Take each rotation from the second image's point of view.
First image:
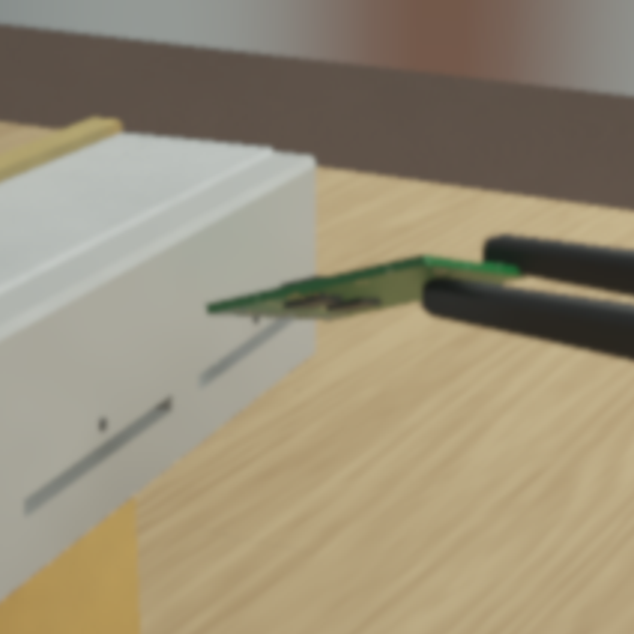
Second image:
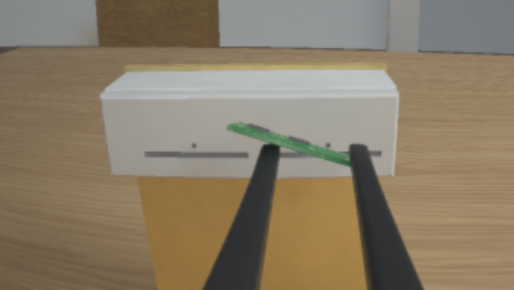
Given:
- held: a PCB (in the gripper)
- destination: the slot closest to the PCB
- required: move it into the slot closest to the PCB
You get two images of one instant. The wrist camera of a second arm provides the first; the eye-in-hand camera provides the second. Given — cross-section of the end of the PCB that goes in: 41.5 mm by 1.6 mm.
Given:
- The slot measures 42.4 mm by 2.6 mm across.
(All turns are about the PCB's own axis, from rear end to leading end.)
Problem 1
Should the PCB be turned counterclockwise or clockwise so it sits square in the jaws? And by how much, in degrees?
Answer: 17° counterclockwise
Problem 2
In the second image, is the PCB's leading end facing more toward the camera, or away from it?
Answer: Away
